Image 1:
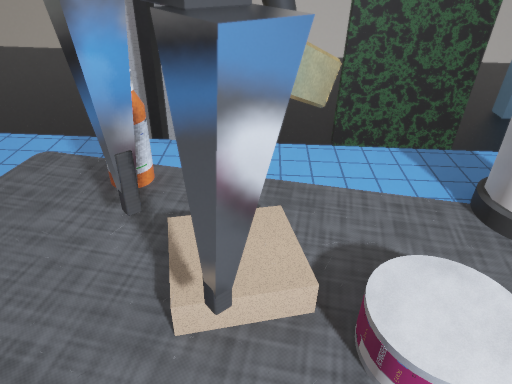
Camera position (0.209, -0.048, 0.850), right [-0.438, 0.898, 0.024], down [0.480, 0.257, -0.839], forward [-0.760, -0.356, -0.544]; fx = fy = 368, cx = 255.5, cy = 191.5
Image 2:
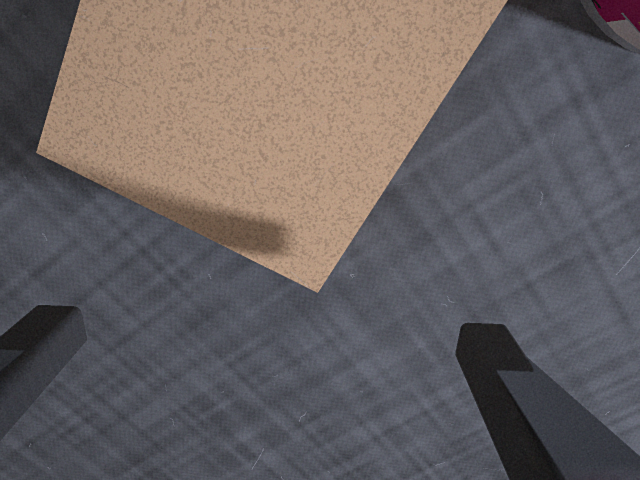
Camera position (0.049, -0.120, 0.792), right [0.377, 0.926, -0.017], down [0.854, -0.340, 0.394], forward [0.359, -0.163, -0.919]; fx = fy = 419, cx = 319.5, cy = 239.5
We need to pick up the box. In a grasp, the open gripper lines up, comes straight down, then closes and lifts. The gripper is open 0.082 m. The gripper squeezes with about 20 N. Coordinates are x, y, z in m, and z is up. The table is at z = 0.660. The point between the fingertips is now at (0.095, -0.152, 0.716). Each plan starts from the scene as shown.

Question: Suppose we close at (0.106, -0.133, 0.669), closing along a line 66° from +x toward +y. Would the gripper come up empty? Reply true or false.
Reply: true

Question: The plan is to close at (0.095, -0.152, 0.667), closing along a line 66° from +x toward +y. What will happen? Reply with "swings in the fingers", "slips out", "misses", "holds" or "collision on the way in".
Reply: slips out

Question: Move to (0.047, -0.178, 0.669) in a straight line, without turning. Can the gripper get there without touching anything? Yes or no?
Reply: No
